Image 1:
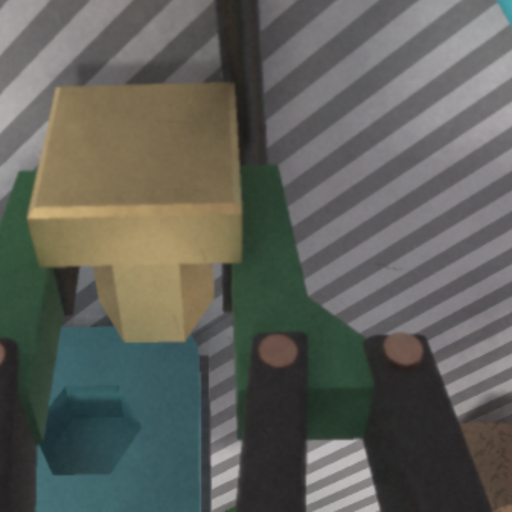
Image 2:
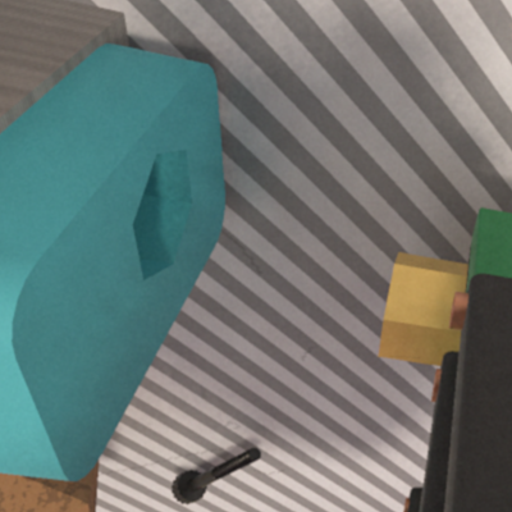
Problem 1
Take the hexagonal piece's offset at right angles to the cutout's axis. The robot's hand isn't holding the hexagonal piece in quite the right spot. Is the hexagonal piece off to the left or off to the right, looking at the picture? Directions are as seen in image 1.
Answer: It's off to the right.
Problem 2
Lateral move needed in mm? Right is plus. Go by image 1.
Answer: -16.6 mm
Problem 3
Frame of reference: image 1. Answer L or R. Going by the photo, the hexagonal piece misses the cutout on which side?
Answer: R
